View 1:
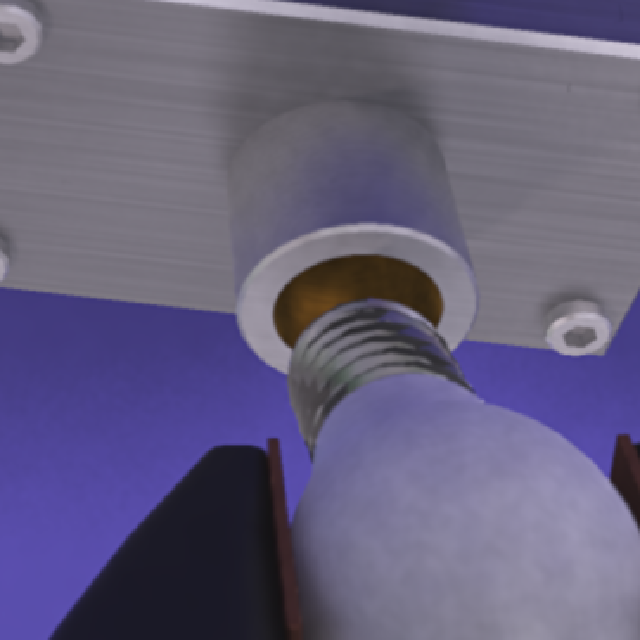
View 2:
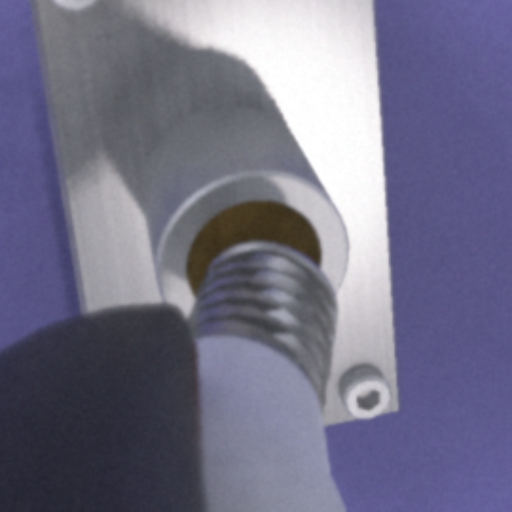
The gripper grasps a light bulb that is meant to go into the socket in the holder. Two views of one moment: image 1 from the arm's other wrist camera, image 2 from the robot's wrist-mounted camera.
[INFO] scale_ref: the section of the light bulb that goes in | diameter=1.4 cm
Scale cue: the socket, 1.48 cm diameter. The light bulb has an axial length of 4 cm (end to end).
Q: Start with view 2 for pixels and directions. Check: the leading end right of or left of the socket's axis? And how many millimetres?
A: Right, 0.3 mm
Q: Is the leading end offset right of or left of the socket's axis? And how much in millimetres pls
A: Right, 0.3 mm
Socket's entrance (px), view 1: (357, 312)
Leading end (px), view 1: (366, 371)
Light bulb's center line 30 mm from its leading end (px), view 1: (470, 596)
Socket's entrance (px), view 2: (254, 262)
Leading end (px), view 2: (270, 298)
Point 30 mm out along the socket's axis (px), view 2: (341, 499)
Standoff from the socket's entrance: 6.2 mm
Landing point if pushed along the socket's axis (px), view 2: (257, 262)
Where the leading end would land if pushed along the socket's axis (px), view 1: (357, 314)
